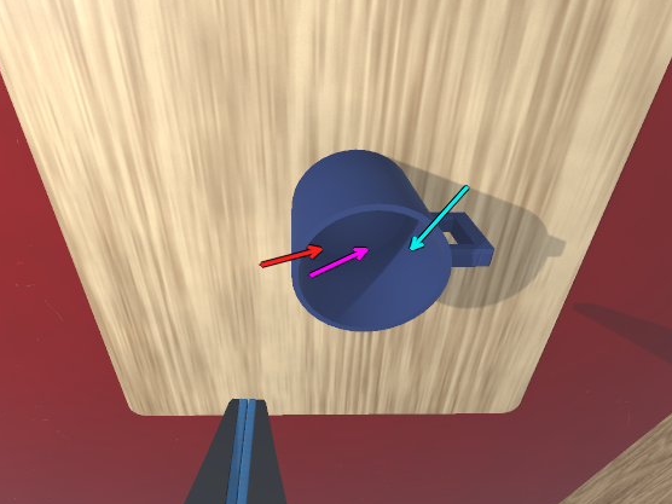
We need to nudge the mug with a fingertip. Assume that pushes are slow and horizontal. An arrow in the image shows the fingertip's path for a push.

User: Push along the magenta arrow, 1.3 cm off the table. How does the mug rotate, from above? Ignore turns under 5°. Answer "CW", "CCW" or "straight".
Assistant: CCW
